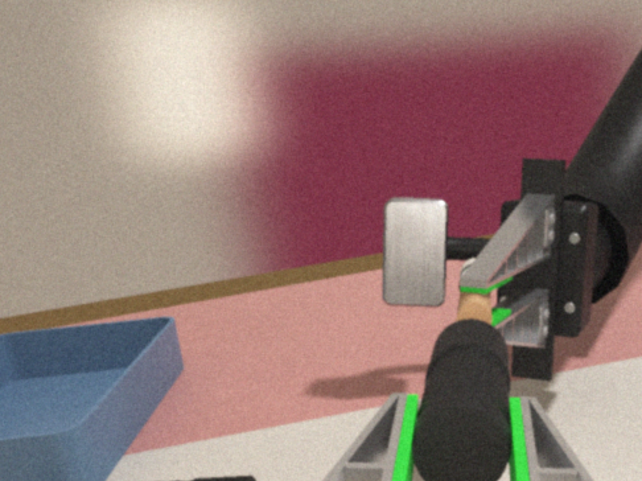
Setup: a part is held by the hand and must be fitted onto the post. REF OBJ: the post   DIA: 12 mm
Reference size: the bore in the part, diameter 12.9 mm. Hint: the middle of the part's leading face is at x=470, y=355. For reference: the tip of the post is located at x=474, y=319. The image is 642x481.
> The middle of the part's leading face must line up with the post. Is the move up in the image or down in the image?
down

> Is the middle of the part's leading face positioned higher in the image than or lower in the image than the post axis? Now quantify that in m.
0.0068 m higher

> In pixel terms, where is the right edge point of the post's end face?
x=492, y=320

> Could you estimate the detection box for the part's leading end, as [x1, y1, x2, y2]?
[433, 318, 508, 391]

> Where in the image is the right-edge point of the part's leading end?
x=508, y=355

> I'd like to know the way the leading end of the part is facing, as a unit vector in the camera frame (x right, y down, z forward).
[0.02, -0.20, 0.98]

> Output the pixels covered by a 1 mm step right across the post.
3.0

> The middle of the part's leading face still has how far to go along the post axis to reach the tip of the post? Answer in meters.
Unclear when looking along the axis: about 0.0460 to 0.0720 m. A side view would help.

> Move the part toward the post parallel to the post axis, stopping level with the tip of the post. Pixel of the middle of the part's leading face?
x=473, y=300

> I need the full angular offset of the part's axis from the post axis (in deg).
1
